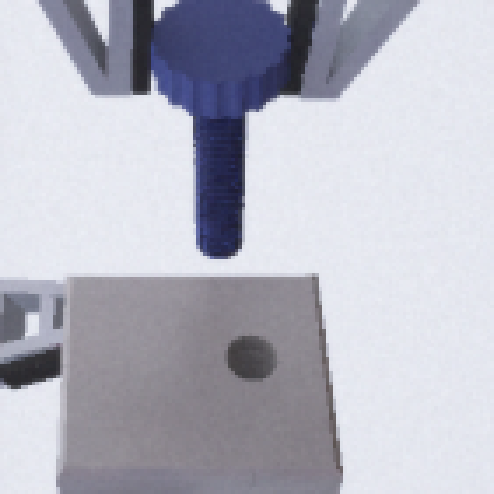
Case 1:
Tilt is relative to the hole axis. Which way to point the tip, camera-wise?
Away from the camera.

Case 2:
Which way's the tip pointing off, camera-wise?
Toward the camera.

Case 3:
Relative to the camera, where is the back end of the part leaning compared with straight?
Away from the camera

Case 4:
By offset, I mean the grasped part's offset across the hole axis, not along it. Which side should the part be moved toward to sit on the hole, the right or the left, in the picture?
right

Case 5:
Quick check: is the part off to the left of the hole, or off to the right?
It's off to the left.

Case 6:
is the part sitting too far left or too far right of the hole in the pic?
too far left

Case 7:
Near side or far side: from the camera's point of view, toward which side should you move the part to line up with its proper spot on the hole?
Near side

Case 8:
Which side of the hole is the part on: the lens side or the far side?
the far side

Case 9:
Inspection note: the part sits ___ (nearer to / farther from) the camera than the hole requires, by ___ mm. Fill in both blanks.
Farther from, 12 mm

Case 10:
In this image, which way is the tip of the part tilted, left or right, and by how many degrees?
Right, 3 degrees

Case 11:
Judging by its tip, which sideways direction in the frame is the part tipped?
Right

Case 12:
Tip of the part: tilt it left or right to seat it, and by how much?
Left by 3°
